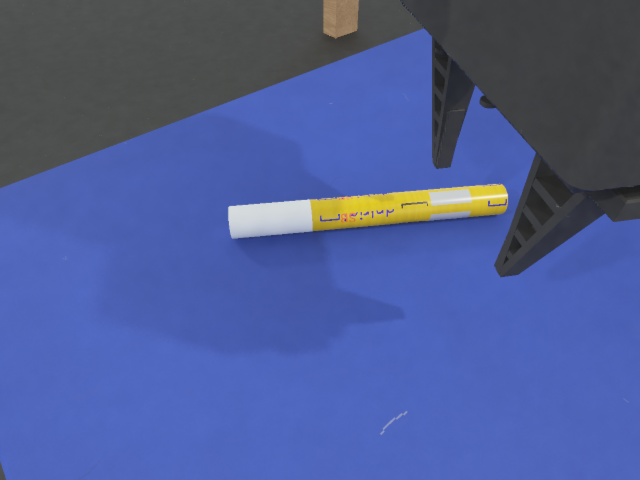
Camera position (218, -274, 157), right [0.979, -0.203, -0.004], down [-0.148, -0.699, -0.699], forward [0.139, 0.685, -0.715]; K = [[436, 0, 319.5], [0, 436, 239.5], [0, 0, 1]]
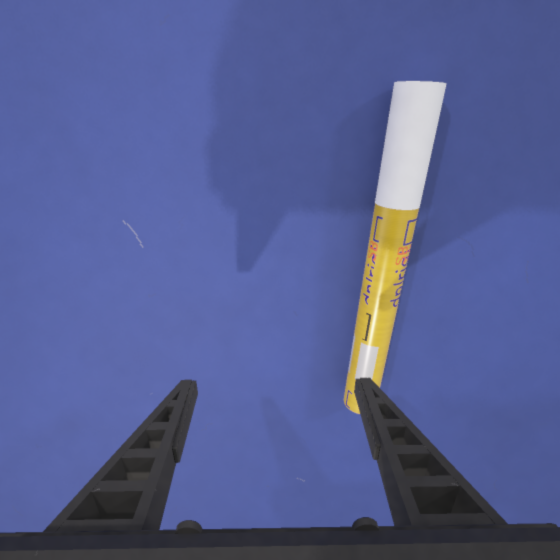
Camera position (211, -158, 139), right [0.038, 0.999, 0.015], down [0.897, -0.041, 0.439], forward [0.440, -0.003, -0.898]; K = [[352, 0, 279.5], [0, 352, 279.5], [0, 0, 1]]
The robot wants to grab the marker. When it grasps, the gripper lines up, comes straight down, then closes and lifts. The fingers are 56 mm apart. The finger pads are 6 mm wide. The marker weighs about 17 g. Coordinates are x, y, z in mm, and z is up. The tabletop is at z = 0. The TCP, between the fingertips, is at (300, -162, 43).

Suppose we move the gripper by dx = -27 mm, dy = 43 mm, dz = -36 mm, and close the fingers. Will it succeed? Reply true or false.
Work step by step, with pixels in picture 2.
Open fingertips: (309, 270) and (444, 269)
Their height above the table: 8 mm
Way in: clear.
The fingers overlap it by 9 mm from their tips.
Width at the pads: 15 mm
Once gripped, the pads press on it head-on.
Weight: about 17 g
Center of mass: (383, 275), 2 mm horizontally from the middle of where it's gripped
The pads can hold that.
Answer: true

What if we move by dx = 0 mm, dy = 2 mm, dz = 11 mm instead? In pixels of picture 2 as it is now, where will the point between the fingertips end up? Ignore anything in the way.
(282, 410)
